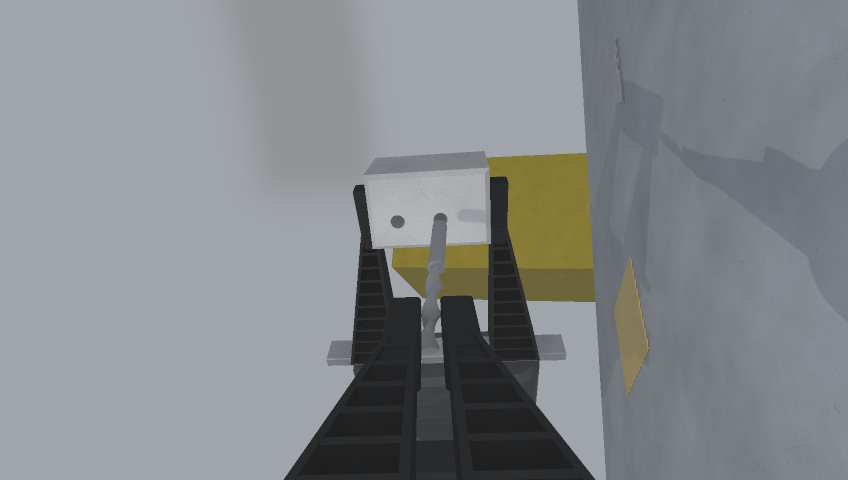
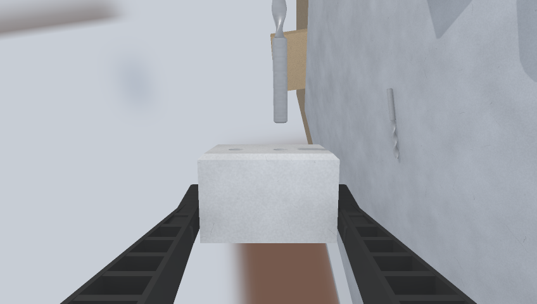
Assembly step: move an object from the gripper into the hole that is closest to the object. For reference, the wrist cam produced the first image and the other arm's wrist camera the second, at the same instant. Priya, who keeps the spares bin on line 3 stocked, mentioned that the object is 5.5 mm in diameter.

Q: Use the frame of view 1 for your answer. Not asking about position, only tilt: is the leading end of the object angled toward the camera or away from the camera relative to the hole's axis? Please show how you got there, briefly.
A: Leading end at (439, 225)
50 mm back along its center line: (432, 304)
If it were straight, that would be at (435, 290)
The difference has a component of 14.2 px away from the camera
At about 3.1 px/mm, that's 14.2 / 3.1 = 4.6 mm
Its rear end leans asin(4.6 / 50) = 5° that way, so its leading end points toward the camera
=> Toward
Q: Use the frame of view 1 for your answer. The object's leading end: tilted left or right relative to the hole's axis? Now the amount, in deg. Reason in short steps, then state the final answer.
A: Leading end at (439, 225)
50 mm back along its center line: (432, 304)
If it were straight, that would be at (435, 290)
The difference has a component of 2.0 px left
At about 3.57 px/mm, that's 2.0 / 3.57 = 0.6 mm
Its rear end leans asin(0.6 / 50) = 1° that way, so its leading end points right
=> Right, 1°
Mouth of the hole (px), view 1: (440, 219)
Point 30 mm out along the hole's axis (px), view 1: (438, 250)
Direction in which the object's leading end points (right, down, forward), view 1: [0.07, -0.47, 0.88]
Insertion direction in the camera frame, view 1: [0.06, -0.39, 0.92]
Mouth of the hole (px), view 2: (280, 149)
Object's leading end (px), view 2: (280, 122)
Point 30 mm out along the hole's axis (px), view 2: (280, 70)
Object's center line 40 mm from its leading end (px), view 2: (279, 11)
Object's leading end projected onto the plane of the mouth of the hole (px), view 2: (280, 149)
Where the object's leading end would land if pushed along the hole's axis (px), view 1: (440, 216)
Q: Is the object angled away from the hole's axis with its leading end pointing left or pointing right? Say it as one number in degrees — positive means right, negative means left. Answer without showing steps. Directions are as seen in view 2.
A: 1
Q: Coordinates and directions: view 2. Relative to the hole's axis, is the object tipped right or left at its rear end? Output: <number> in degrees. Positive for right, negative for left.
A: -1
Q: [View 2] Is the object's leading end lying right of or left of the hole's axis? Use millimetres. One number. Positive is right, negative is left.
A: 0.0
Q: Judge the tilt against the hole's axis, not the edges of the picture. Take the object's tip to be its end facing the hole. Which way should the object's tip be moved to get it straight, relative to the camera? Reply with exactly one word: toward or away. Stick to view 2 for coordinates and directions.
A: toward
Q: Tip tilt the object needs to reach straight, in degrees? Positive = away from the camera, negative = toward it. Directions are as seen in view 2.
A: -5°
